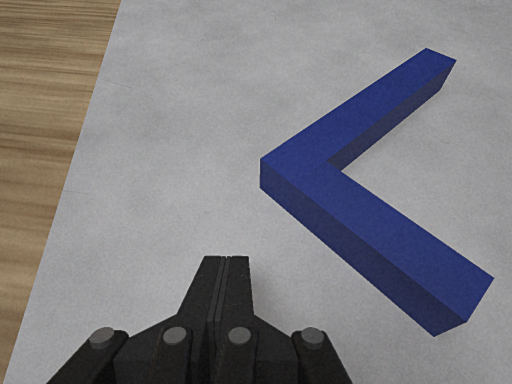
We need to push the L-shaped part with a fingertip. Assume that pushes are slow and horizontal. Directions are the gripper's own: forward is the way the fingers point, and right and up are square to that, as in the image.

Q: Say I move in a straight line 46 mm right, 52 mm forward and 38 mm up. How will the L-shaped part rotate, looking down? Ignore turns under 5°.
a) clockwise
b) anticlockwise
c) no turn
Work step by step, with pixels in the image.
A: The push goes from (227, 284) to (331, 153).
In the image, it goes mostly up.
The center of mass is at (369, 149).
The push's line passes left of the center of mass.
Pushing up, left of the center of mass, turns it clockwise.
Answer: a
